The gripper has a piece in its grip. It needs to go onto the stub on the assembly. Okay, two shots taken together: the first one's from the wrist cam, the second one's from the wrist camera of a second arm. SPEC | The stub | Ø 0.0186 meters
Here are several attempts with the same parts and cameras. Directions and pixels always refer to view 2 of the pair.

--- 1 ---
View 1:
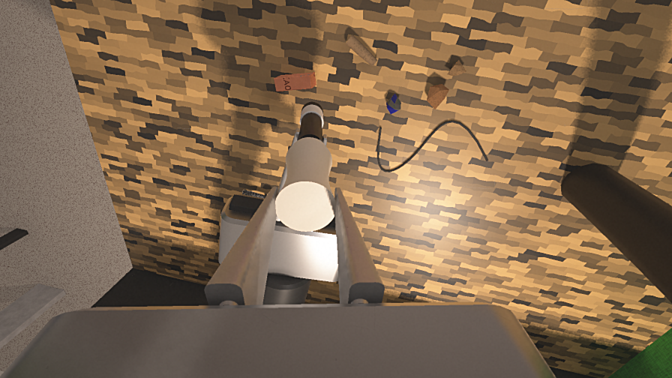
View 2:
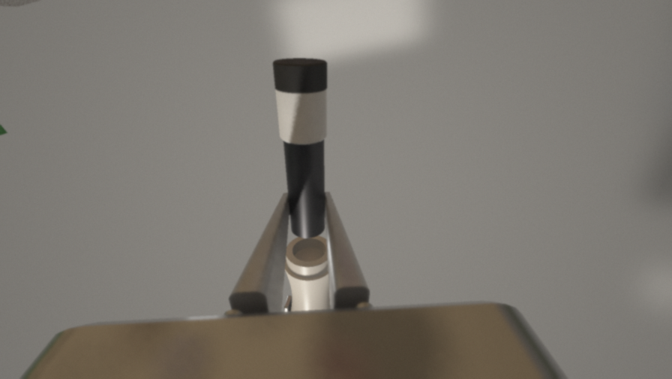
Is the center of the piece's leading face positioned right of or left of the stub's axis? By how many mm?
0.0 mm

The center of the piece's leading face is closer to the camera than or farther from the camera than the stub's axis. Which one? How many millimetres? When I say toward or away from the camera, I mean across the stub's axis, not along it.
0.0 mm

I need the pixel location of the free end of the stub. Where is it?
[308, 227]

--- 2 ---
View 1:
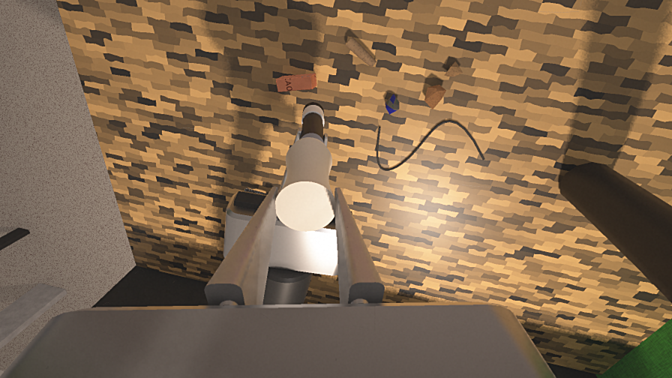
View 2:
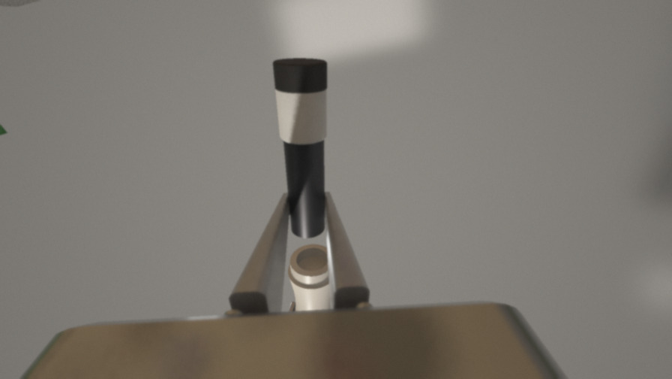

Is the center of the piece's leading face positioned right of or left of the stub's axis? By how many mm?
1.6 mm right

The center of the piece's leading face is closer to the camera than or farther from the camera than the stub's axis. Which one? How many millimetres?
2.7 mm farther

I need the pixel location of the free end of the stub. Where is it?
[308, 227]

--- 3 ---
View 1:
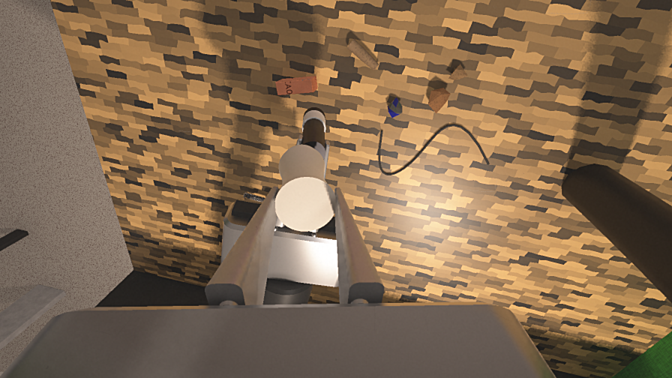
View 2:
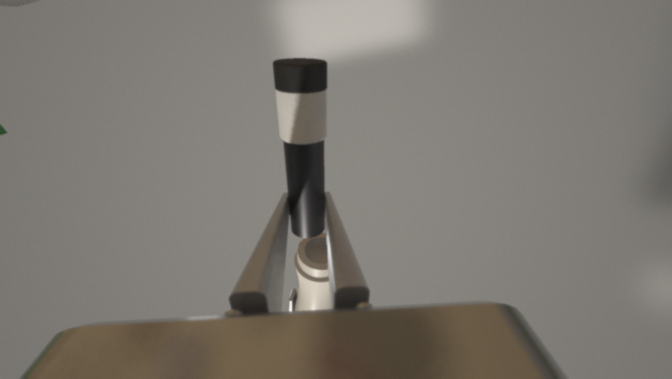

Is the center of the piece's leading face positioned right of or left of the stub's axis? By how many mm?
6.9 mm right

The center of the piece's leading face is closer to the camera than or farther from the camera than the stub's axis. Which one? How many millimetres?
2.7 mm closer

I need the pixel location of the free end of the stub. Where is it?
[308, 227]

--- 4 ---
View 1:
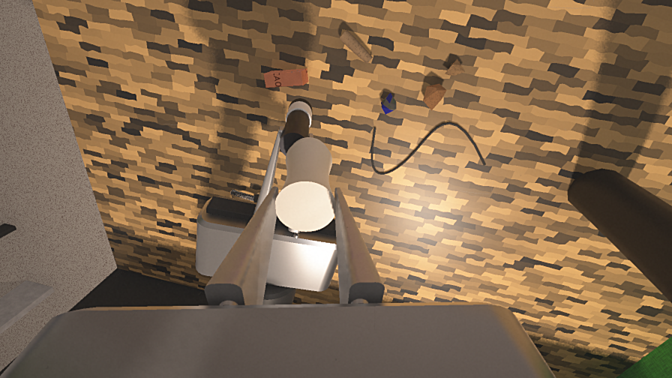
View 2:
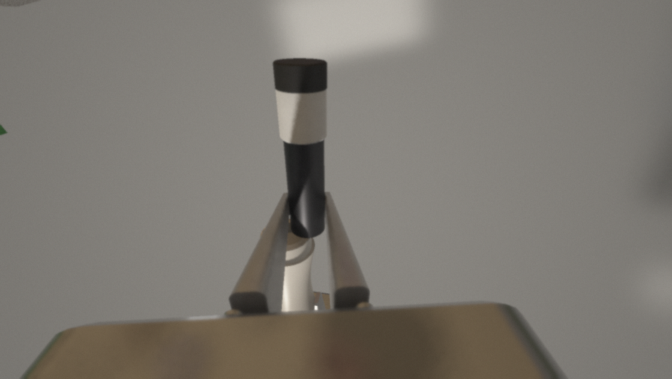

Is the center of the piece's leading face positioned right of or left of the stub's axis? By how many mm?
12.0 mm left

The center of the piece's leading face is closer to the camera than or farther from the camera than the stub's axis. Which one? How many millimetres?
3.1 mm closer

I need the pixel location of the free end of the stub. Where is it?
[308, 227]
